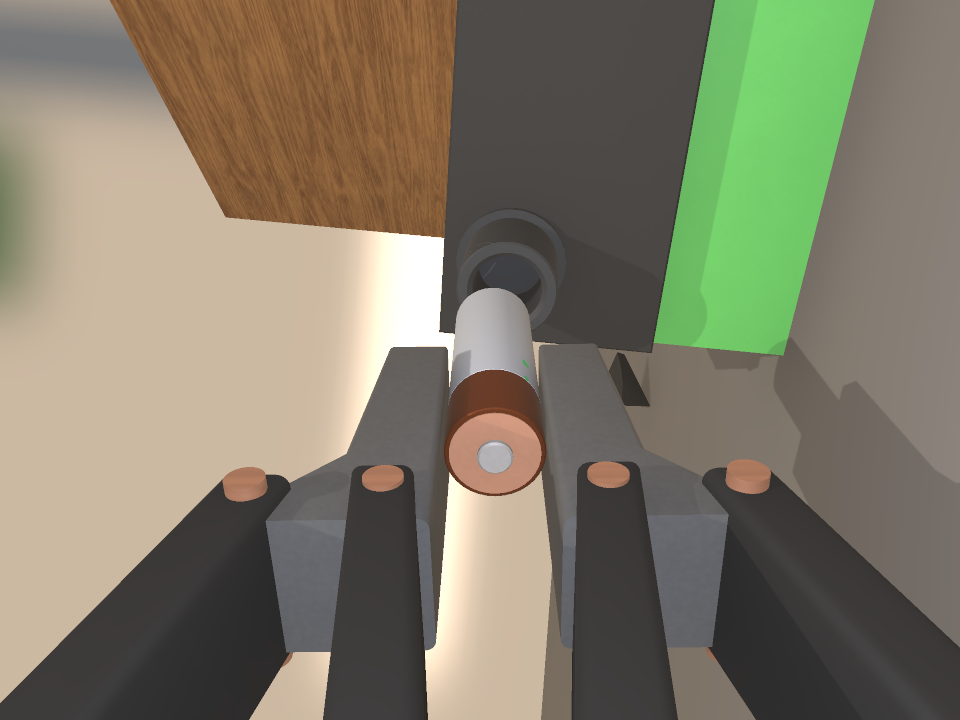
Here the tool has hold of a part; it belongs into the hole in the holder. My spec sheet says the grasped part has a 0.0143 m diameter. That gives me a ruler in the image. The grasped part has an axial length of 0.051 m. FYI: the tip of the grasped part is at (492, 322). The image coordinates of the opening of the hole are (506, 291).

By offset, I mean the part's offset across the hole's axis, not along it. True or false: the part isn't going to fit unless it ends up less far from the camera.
False
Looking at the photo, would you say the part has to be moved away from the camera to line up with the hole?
Yes
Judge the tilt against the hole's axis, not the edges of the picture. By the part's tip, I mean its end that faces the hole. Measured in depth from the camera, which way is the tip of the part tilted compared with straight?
Away from the camera
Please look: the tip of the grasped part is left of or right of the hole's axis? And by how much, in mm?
Left, 1.9 mm
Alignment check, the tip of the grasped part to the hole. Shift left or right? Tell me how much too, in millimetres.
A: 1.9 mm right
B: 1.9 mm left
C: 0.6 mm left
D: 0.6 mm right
A
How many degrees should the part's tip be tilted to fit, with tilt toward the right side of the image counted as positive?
4°
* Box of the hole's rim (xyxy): [471, 257, 542, 323]
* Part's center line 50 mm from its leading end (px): (495, 454)
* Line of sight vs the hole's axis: 21°
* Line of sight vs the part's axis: 22°
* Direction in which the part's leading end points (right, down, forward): [0.01, -0.41, 0.91]
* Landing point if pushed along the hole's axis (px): (500, 280)
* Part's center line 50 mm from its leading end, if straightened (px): (469, 460)
